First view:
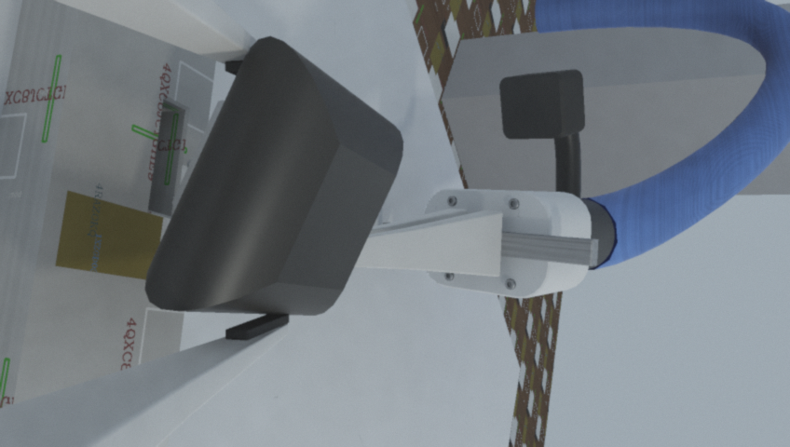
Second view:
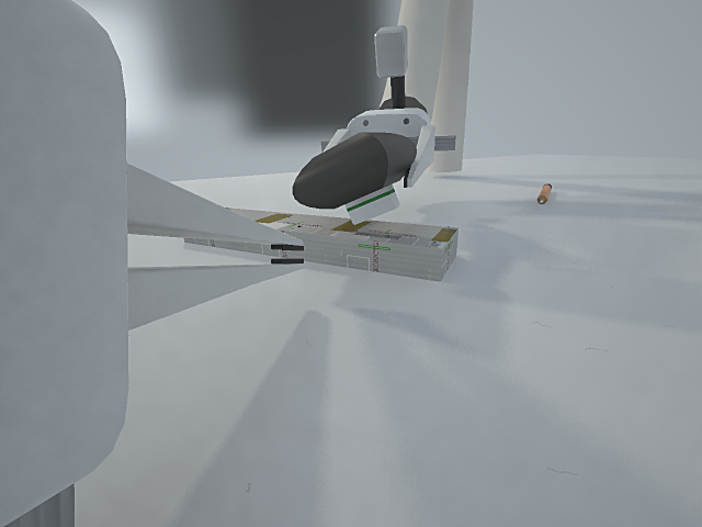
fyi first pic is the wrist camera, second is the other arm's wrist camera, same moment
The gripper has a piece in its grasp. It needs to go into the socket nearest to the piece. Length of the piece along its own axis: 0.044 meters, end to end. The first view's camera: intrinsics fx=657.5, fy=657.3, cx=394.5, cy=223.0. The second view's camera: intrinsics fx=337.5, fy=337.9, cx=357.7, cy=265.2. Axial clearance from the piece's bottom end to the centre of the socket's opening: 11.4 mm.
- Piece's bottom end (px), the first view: (205, 155)
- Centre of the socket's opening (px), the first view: (169, 158)
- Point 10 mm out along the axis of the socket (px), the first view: (200, 156)
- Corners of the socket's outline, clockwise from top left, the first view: (165, 98), (187, 109), (173, 216), (150, 209)
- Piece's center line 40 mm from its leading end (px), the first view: (329, 218)
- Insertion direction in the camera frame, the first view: [-0.92, 0.00, 0.38]
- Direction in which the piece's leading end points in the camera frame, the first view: [-0.83, -0.40, 0.40]
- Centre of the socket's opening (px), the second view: (376, 234)
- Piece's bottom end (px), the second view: (376, 215)
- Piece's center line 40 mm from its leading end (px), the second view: (350, 150)
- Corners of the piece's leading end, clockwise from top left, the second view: (354, 224), (359, 221), (399, 206), (395, 209)
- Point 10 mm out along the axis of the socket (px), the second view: (376, 218)
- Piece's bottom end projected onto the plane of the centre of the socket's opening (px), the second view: (376, 234)
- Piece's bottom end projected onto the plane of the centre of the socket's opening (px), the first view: (169, 157)
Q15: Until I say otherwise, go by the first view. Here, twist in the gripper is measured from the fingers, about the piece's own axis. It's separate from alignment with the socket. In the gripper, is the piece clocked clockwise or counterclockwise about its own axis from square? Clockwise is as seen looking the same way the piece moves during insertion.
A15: Clockwise
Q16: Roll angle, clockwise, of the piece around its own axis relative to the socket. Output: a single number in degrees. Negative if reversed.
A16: -2
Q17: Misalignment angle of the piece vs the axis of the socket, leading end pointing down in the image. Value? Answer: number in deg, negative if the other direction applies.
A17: -23
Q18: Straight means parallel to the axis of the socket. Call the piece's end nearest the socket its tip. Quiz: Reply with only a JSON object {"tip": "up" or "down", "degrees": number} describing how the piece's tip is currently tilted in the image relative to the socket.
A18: {"tip": "up", "degrees": 23}
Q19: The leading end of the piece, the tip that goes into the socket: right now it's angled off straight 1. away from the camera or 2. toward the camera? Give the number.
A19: 1
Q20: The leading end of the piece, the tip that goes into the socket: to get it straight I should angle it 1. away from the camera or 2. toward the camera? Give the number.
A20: 2
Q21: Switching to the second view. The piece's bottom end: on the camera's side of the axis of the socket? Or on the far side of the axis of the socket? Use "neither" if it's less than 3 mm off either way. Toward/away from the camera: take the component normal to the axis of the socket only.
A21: neither
